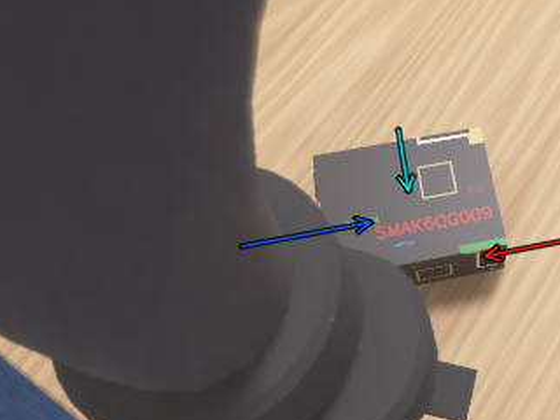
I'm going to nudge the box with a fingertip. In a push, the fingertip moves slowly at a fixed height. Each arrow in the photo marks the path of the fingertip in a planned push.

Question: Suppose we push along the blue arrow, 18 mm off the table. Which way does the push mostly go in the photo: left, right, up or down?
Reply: right

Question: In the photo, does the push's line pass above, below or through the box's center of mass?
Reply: Through it

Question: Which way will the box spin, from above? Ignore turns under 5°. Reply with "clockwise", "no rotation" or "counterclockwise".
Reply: no rotation
